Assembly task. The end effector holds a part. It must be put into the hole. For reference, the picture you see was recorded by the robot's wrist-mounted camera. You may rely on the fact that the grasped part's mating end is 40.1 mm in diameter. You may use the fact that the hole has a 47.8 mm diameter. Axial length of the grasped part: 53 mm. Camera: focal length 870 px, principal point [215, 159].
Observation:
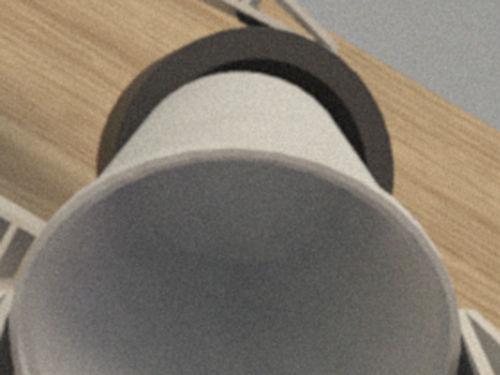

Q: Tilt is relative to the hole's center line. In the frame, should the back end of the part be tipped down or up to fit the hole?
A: up
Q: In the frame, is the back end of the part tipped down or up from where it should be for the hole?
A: down
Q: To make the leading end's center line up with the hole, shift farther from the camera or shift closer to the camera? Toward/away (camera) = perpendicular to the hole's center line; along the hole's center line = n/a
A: Farther
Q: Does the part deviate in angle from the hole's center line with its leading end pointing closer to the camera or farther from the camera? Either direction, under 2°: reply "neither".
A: Farther
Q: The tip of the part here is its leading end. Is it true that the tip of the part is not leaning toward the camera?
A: Yes
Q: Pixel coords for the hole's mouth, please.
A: [260, 175]
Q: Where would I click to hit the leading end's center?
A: [239, 174]
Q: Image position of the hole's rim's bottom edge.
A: [250, 291]
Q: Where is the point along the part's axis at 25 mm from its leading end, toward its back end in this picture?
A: [236, 243]
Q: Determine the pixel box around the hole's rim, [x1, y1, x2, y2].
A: [146, 58, 366, 291]
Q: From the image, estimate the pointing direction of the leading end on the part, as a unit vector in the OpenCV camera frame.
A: [0.04, -0.43, 0.90]
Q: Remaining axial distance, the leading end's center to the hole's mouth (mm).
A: 13 mm
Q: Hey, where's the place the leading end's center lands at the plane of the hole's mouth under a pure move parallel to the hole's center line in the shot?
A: [219, 172]
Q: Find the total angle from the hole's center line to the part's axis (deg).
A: 31
